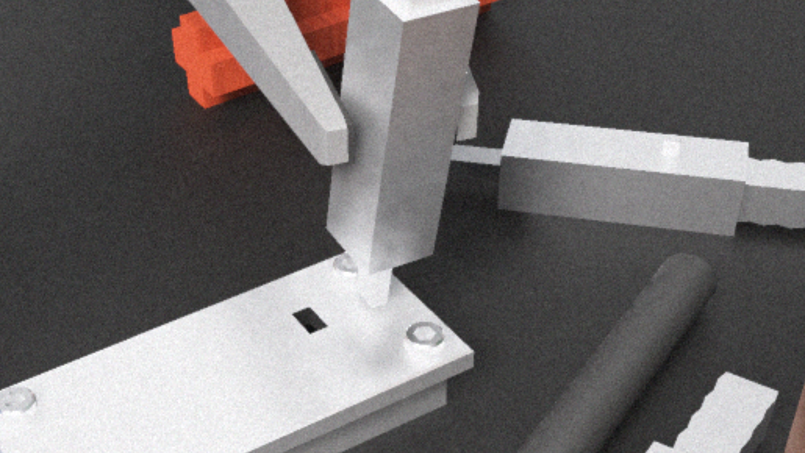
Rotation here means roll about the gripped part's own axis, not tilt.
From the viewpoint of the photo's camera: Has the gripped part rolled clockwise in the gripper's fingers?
No
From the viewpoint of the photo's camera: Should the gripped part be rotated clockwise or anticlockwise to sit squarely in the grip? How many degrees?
Clockwise, 15°
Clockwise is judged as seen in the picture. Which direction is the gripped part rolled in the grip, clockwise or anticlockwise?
Anticlockwise
